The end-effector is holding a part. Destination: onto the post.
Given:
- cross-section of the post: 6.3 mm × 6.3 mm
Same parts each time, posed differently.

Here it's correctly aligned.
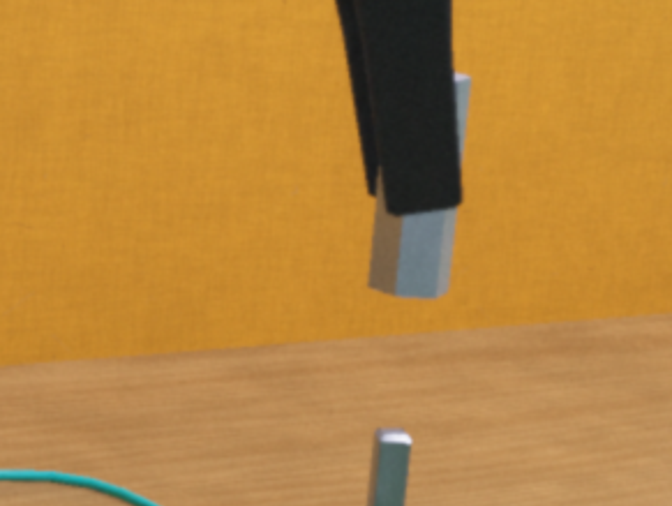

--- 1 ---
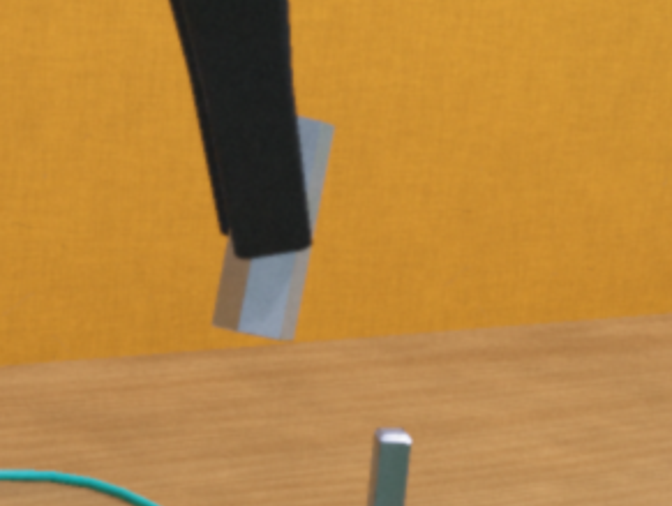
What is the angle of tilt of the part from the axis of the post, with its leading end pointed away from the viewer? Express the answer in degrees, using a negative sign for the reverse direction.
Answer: -11.3
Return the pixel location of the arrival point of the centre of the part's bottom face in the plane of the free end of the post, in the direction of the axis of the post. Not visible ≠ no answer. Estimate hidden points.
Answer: [244, 423]

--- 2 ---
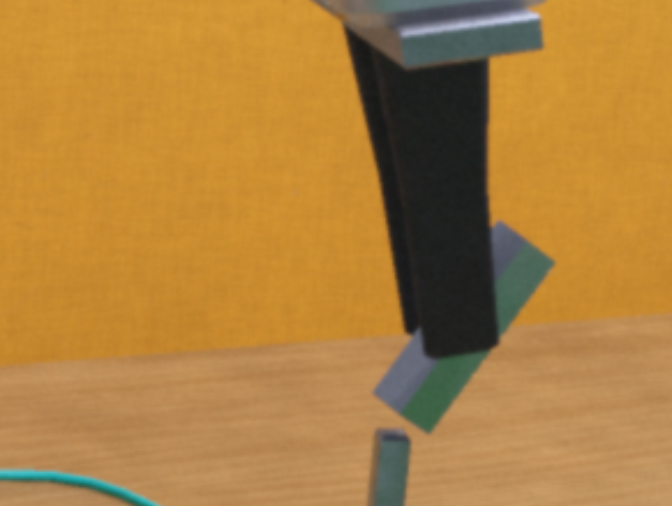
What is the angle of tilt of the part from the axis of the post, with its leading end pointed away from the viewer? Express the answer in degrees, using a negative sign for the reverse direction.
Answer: -10.5
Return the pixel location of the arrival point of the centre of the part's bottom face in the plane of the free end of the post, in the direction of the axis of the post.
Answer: [399, 433]

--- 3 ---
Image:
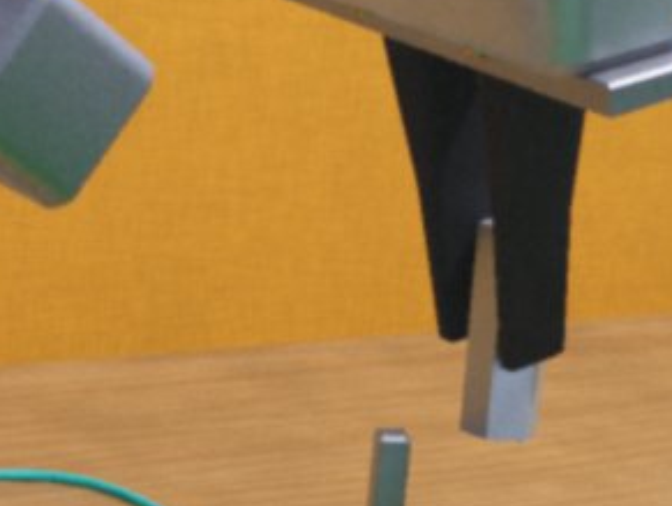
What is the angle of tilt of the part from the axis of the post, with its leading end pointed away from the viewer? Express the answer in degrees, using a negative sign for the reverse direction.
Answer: -3.4
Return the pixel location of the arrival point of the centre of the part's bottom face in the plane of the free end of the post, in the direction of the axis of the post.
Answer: [497, 436]
